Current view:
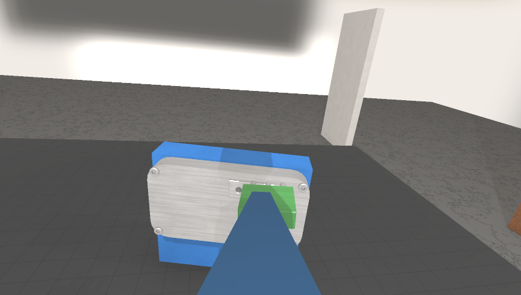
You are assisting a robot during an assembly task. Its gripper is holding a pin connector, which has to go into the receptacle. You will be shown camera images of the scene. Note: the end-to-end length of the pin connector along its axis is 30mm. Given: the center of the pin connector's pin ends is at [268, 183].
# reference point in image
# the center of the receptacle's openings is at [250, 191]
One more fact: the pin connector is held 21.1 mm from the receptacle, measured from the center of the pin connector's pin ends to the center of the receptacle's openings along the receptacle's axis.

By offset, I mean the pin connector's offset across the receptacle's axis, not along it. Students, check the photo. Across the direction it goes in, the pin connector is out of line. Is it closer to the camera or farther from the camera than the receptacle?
Closer
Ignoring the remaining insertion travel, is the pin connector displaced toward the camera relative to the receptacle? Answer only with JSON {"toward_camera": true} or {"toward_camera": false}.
{"toward_camera": true}
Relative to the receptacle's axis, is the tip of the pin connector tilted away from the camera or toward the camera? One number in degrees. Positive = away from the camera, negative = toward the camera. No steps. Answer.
0.0
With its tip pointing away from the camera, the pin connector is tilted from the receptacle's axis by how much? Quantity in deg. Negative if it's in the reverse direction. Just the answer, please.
0.0
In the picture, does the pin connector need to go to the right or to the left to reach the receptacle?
It needs to go to the left.
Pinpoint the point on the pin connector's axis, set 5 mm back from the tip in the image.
[267, 188]
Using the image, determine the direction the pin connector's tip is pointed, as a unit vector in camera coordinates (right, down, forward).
[0.05, -0.37, 0.93]
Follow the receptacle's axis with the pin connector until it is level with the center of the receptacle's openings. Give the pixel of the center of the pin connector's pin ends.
[268, 166]
